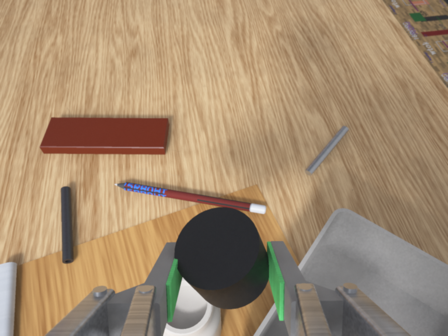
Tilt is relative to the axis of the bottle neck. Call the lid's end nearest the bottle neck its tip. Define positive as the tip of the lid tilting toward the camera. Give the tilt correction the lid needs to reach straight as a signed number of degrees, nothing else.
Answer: -3.3

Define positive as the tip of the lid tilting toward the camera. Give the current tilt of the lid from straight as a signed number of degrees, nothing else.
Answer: 3.3

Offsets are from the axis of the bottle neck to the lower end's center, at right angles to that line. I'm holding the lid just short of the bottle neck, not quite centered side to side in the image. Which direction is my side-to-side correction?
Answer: Leftward.

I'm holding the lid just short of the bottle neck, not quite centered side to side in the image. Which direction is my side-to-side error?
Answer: Rightward.

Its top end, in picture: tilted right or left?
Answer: left

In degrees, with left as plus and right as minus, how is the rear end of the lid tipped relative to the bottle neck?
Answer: +14.4°
